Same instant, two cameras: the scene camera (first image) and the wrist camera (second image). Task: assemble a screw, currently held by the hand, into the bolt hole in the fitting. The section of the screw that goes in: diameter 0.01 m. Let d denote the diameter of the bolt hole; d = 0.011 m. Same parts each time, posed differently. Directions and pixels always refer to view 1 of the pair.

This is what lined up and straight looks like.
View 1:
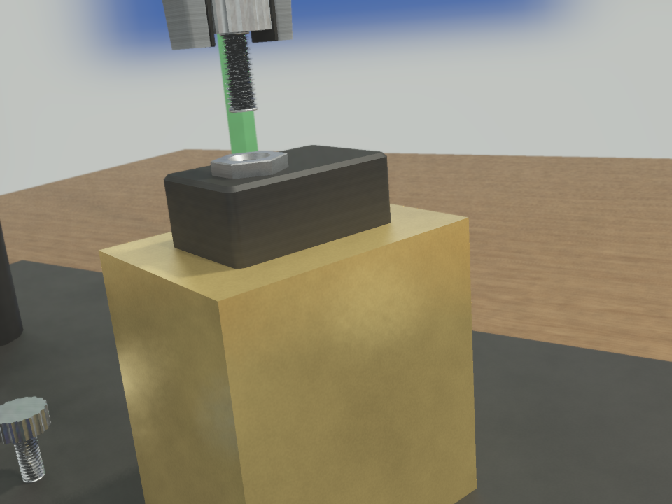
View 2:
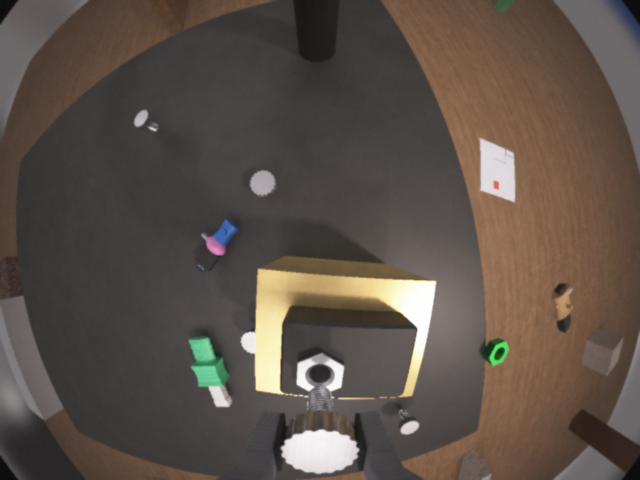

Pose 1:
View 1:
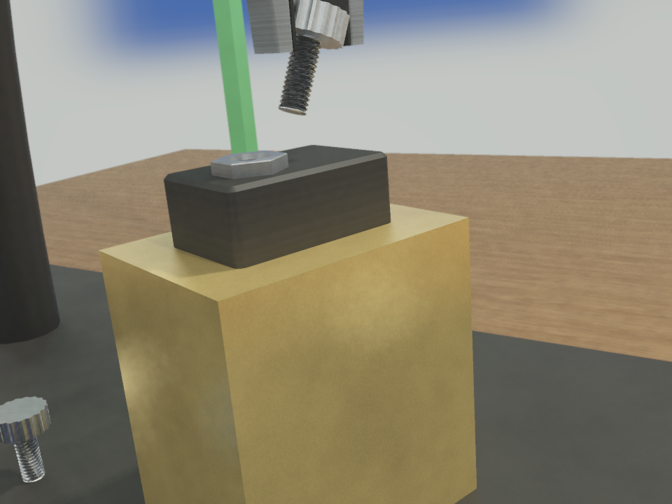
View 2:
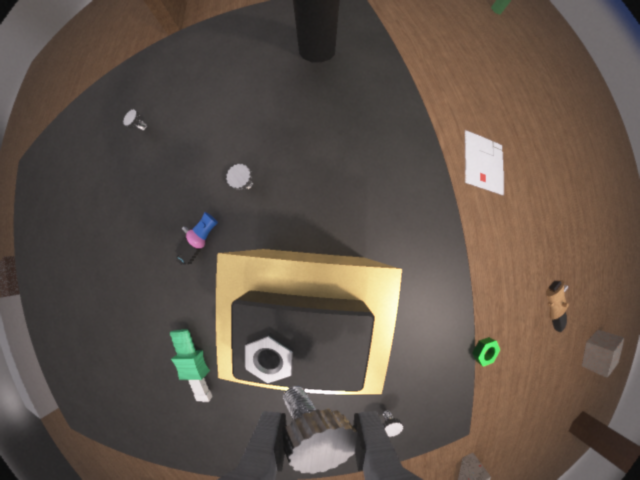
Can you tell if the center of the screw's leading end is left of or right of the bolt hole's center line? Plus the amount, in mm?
right, 16 mm
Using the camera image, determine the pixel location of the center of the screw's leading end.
(292, 112)
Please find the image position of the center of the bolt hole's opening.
(249, 156)
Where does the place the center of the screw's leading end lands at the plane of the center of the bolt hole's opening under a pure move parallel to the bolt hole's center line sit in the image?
(296, 151)
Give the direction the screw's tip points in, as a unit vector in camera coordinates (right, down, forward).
[-0.21, 0.97, 0.06]

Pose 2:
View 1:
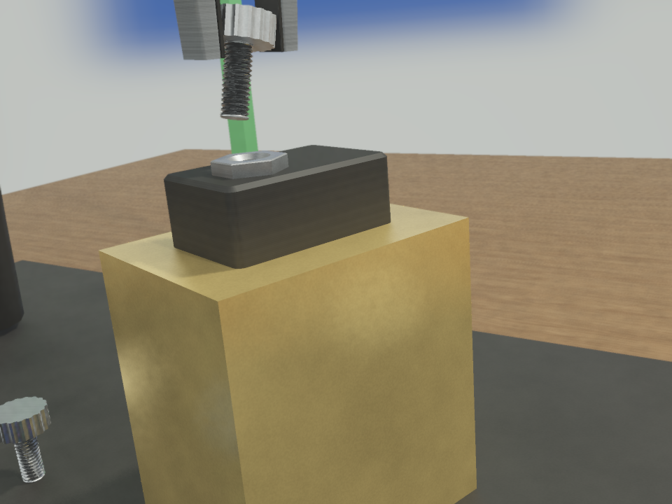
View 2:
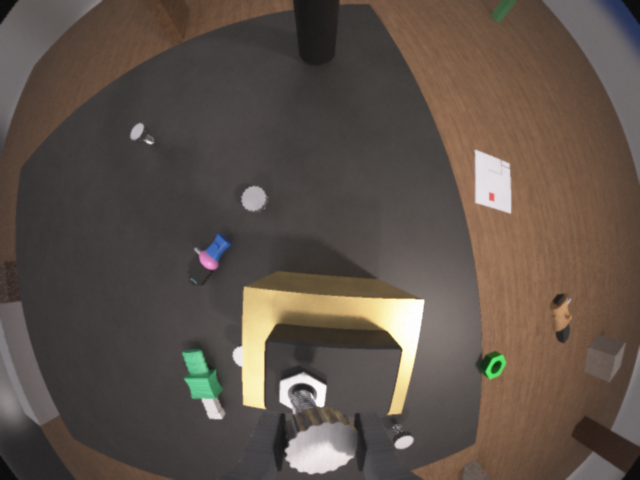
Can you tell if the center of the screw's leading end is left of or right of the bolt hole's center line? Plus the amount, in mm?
left, 3 mm
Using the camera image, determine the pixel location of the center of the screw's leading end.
(234, 118)
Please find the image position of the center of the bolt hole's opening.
(249, 156)
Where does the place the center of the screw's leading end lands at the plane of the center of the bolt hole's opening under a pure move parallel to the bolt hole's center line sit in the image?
(238, 155)
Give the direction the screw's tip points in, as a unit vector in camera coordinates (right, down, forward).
[-0.07, 1.00, 0.06]

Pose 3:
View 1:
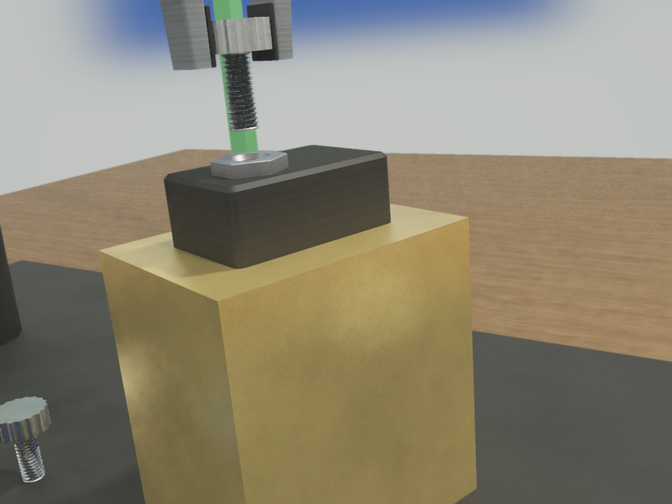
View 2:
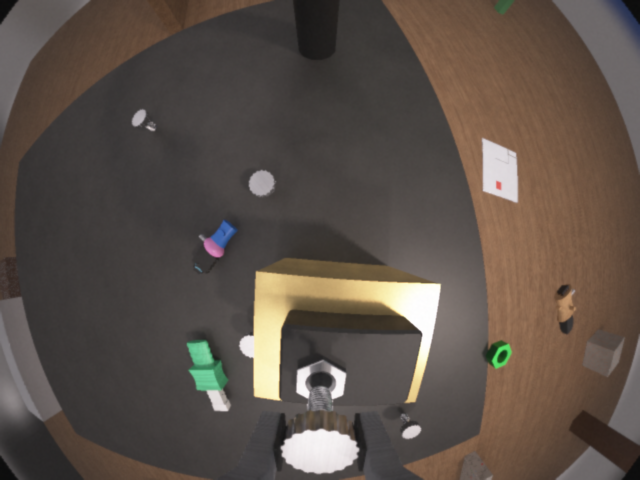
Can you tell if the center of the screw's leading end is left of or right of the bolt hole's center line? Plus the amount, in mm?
0 mm
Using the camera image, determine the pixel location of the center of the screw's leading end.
(244, 129)
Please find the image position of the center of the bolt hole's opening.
(249, 156)
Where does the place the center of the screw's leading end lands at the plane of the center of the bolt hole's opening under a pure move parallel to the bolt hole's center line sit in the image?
(247, 156)
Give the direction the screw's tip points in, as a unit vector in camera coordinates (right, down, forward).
[0.08, 0.95, 0.29]
